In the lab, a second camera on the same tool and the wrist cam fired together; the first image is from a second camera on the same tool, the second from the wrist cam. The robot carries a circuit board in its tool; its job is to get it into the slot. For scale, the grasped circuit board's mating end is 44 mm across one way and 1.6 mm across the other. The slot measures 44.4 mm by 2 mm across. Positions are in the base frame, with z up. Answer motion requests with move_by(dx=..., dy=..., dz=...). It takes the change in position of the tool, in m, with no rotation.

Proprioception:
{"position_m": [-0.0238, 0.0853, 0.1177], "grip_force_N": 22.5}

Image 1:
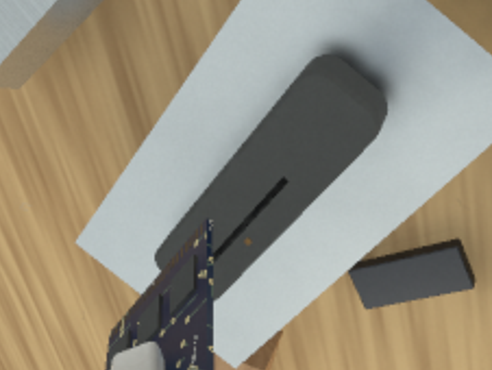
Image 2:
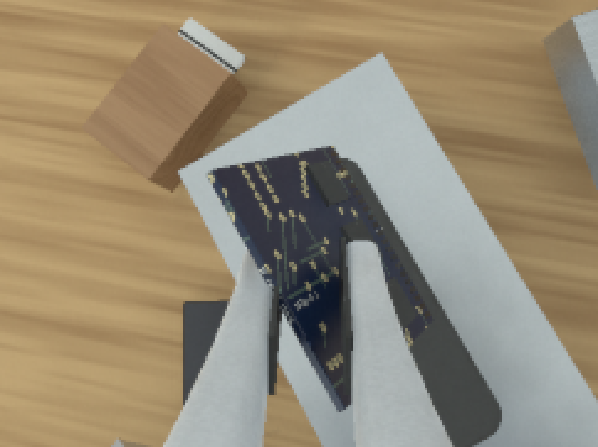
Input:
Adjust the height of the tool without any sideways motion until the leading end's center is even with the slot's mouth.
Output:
move_by(dx=0.0000, dy=0.0000, dz=-0.0326)

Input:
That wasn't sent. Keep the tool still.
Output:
move_by(dx=0.0000, dy=0.0000, dz=0.0000)
